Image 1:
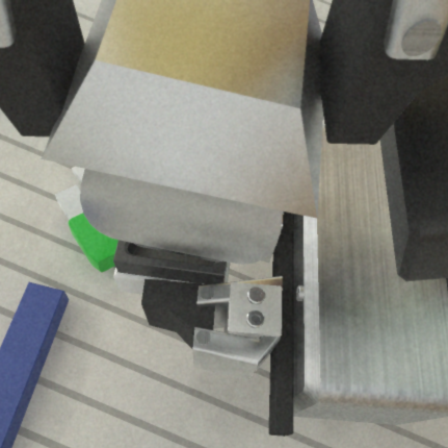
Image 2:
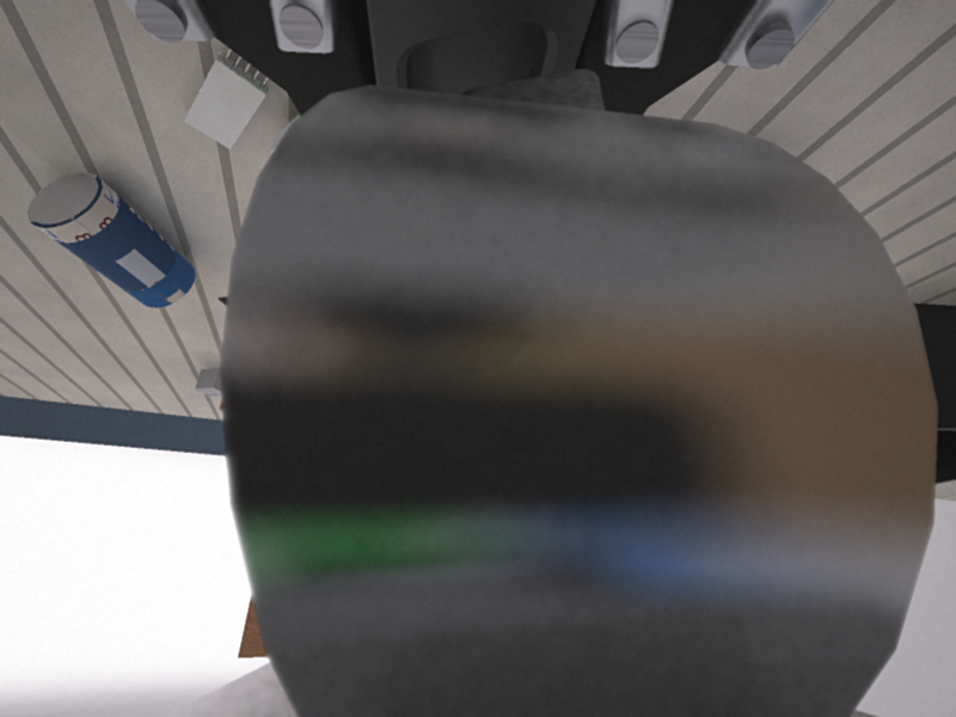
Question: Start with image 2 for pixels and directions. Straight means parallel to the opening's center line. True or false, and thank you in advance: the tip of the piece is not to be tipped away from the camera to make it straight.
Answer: True
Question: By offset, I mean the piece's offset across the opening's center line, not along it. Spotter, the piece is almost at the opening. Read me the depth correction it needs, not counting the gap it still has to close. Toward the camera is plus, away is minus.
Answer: -3.2 mm
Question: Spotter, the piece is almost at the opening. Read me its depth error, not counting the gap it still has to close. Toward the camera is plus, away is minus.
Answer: +3.2 mm
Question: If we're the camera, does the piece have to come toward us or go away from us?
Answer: away from us
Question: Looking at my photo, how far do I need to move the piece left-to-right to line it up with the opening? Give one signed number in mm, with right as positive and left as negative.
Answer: -4.6 mm
